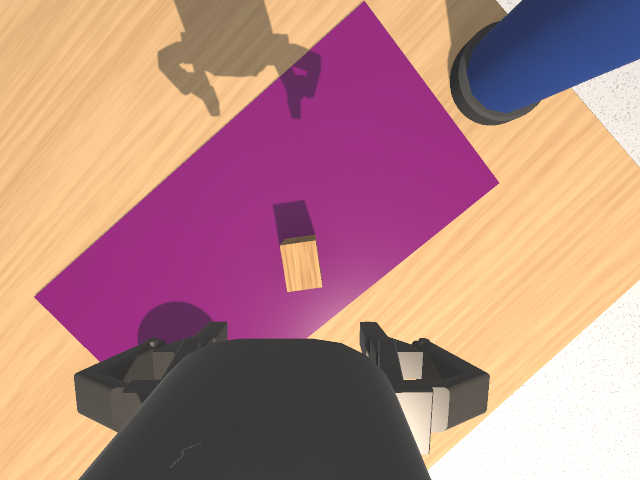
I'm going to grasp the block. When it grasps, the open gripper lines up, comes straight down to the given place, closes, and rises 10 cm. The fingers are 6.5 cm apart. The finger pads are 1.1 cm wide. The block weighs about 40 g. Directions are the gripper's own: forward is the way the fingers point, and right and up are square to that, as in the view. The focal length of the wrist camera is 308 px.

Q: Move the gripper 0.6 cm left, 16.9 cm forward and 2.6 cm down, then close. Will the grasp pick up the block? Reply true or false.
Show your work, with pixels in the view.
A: Open fingertips: [268, 286] and [330, 287]
Their height above the table: 1.0 cm
Way in: clear.
The fingers overlap it by 3.5 cm from their tips.
They meet a corner or a slope.
That's too steep for friction to hold.
Answer: false

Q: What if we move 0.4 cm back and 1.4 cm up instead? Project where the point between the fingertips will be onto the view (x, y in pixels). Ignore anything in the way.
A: [293, 308]

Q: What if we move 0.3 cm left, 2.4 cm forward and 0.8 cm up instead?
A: [292, 301]
